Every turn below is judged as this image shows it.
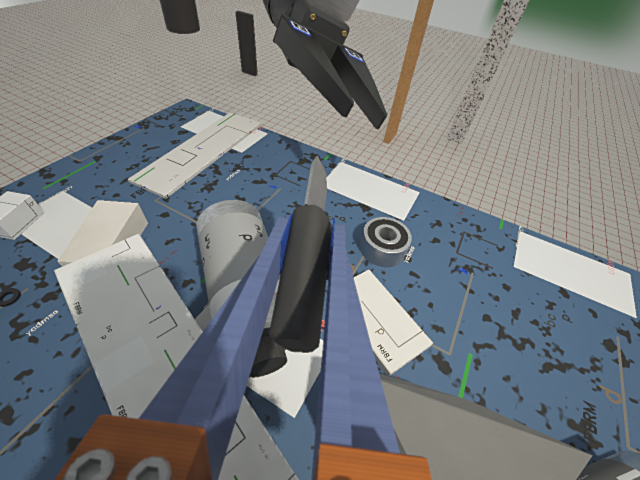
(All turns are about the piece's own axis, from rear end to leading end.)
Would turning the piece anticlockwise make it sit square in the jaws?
No
